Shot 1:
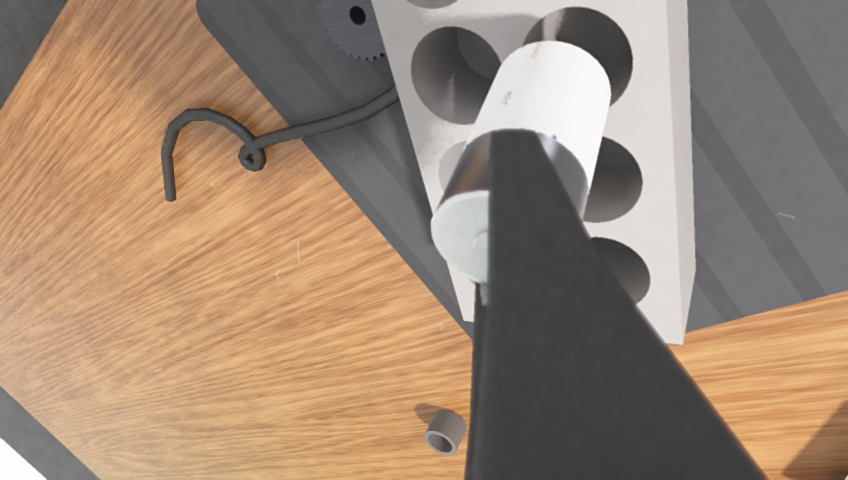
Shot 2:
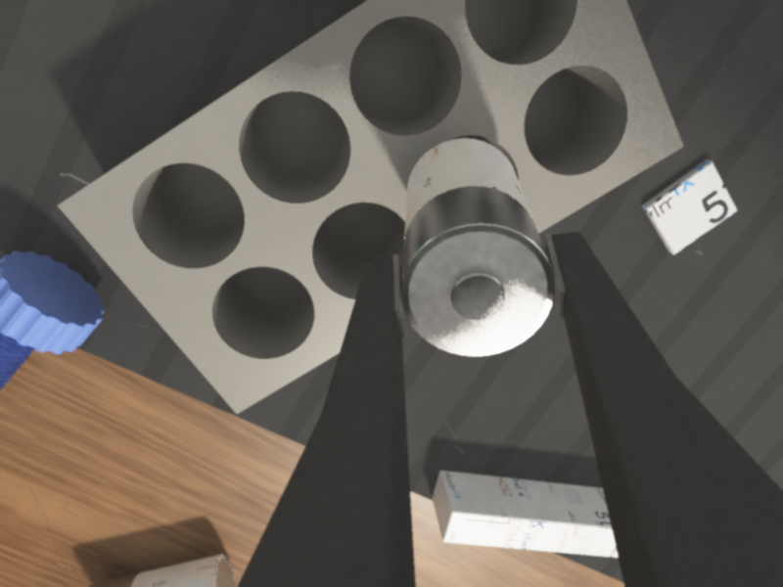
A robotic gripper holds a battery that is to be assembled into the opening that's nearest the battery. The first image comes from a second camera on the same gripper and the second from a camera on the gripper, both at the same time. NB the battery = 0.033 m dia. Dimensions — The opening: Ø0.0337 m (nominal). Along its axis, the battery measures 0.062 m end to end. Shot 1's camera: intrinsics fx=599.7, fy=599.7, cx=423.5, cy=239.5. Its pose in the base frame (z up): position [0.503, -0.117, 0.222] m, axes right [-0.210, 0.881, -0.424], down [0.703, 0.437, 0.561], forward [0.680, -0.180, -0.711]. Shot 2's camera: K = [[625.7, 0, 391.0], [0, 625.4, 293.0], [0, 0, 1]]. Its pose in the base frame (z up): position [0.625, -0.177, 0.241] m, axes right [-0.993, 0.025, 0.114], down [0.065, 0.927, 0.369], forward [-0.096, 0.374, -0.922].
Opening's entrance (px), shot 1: (574, 64)
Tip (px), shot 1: (551, 92)
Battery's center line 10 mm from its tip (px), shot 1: (544, 113)
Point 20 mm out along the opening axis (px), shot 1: (556, 90)
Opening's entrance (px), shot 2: (467, 188)
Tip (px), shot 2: (462, 192)
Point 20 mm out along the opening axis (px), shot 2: (483, 203)
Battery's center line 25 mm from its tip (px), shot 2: (467, 226)
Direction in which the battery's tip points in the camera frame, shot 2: [0.04, -0.50, 0.86]
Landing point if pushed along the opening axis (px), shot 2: (453, 183)
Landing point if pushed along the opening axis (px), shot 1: (562, 76)
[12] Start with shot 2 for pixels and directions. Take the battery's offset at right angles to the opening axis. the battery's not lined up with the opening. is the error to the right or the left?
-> to the left
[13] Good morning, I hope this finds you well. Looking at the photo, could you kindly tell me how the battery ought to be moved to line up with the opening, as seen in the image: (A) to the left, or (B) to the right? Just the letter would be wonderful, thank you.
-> B
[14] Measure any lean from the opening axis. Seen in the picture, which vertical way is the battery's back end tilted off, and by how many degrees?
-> Down, 8.3°
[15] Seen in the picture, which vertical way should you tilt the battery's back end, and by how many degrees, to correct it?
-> Up, 8.3°
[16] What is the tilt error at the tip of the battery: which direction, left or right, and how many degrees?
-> Right, 8.9°
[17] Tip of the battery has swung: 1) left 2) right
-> 2
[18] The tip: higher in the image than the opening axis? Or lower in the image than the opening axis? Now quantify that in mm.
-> Higher, 1.8 mm
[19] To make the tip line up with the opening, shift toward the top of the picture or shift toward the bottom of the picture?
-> Down
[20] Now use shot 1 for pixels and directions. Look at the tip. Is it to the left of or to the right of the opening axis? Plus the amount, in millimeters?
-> Left, 2.9 mm
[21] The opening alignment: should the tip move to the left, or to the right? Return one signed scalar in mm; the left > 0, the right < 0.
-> -2.9
